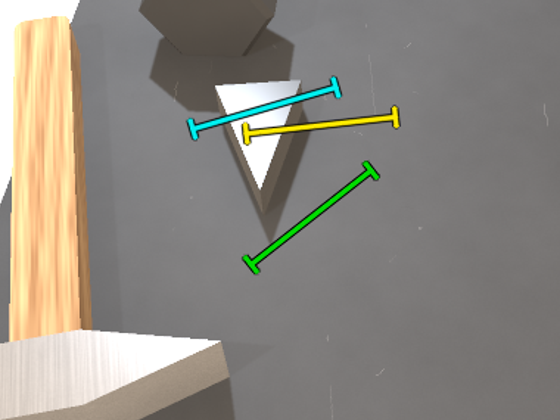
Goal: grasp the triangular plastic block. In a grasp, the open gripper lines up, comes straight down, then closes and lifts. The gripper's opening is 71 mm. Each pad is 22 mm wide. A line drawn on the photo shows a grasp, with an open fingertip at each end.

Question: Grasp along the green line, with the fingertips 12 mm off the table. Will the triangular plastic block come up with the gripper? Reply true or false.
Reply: false
